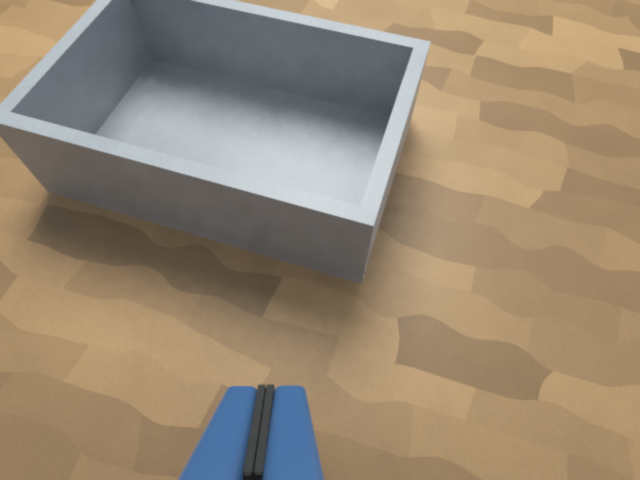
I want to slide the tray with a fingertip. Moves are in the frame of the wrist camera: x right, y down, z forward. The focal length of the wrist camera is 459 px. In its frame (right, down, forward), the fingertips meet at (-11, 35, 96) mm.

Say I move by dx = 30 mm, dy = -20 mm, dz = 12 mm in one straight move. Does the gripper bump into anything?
No

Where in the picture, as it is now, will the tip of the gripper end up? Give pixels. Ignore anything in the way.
(402, 302)

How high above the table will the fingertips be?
11 mm

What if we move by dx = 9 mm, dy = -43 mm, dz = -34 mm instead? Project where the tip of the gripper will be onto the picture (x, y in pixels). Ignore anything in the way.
(303, 176)
